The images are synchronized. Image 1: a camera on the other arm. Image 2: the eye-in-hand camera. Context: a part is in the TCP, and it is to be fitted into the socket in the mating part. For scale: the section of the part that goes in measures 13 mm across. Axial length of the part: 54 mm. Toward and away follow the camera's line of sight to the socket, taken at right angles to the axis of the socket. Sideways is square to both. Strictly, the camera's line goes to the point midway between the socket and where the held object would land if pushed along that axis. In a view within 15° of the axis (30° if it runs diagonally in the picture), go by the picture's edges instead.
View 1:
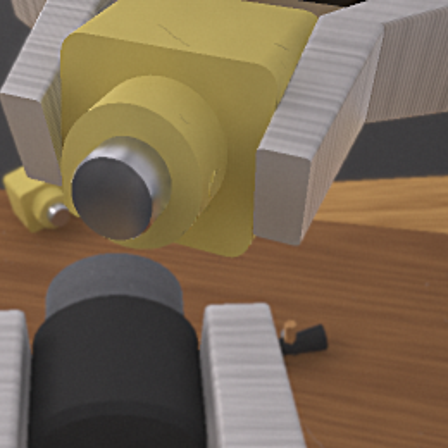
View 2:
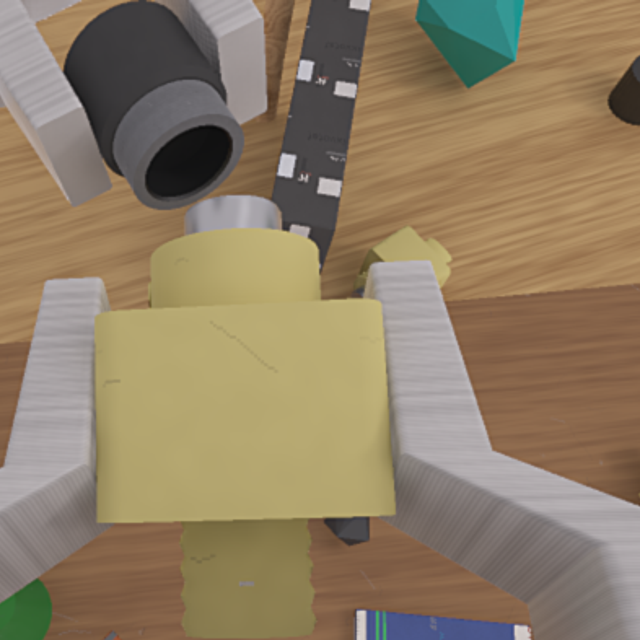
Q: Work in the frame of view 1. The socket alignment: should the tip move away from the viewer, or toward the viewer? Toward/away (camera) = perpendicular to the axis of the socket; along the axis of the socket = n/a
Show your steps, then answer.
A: View 1: tip at (110, 200), socket at (113, 301)
View 2: tip at (232, 214), socket at (189, 165)
Let g be the gap along the axis, d the offset away from view 1's camera, and s the offset to the right in view 1
s ≈ -0.1 mm
In view 1 it looks 13.9 mm out along the axis: 0.76 g - 0.65 d = 13.9
In view 2 it looks 8.4 mm out along the axis: 0.81 g + 0.58 d - 0.13 s = 8.4
Solving: g = 14.0 mm, d = -5.1 mm
=> away
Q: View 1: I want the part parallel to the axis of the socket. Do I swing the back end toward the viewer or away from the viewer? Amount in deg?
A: 14° toward
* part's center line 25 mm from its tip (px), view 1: (178, 127)
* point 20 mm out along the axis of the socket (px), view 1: (111, 198)
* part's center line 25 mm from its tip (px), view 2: (239, 399)
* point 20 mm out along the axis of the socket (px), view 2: (254, 267)
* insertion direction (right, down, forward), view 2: [-0.44, -0.82, 0.37]
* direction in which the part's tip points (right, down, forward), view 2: [-0.03, -0.99, 0.14]
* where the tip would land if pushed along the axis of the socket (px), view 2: (185, 141)
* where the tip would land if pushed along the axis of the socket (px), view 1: (112, 275)
